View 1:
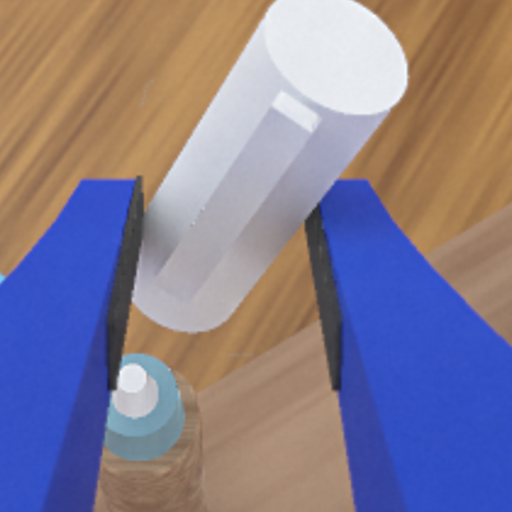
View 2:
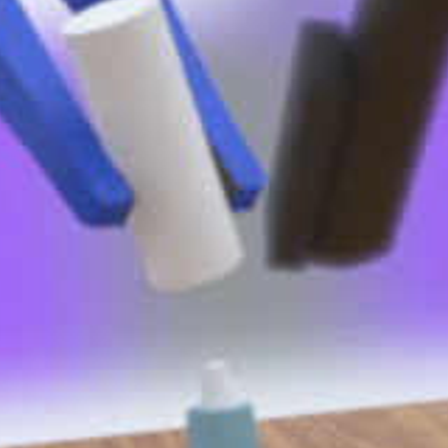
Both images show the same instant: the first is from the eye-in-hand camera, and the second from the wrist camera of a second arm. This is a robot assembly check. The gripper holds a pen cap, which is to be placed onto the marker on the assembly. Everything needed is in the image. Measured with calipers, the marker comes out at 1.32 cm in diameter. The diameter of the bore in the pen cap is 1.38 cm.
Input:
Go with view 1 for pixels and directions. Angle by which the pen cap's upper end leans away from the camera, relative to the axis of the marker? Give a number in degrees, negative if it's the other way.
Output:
8
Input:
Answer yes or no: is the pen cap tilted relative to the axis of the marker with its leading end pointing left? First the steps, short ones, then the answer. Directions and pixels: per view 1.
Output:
Leading end at [179, 276]
30 mm back along its center line: [274, 140]
If it were straight, that would be at [171, 174]
The difference has a component of 109.8 px right
At about 9.25 px/mm, that's 109.8 / 9.25 = 11.9 mm
Its upper end leans asin(11.9 / 30) = 23° that way, so its leading end points left
So: Yes
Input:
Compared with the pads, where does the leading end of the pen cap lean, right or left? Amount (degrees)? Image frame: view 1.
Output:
Left, 22°
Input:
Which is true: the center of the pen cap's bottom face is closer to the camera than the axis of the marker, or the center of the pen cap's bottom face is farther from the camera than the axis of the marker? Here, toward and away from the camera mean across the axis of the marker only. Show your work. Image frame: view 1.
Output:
View 1: leading end at [179, 276], marker at [131, 378]
View 2: leading end at [196, 267], marker at [214, 364]
Let g be the gap along the axis, d the offset away from view 1's camera, and s the offset to the right in view 1
s ≈ 8.0 mm
In view 1 it looks 11.0 mm out along the axis: 0.3 g + 0.95 d - 0.07 s = 11.0
In view 2 it looks 16.5 mm out along the axis: 0.99 g - 0.08 d - 0.08 s = 16.5
Solving: g = 17.8 mm, d = 6.5 mm
So: Farther
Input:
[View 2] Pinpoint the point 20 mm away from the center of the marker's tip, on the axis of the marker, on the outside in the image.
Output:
[202, 251]
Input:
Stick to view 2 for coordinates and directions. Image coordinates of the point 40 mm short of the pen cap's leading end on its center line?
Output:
[121, 47]
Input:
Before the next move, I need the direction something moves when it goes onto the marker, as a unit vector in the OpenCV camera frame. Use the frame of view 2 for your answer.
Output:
[0.11, 0.99, 0.04]
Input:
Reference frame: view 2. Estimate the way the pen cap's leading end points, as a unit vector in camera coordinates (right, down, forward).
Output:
[0.33, 0.86, 0.38]
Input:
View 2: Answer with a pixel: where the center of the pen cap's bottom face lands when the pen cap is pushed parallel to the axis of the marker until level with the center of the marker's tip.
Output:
[208, 371]
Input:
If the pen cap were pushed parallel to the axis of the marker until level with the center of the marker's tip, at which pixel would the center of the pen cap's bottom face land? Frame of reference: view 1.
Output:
[183, 323]
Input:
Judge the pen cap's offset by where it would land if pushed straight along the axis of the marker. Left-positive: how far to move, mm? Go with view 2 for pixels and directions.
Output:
-1.2 mm
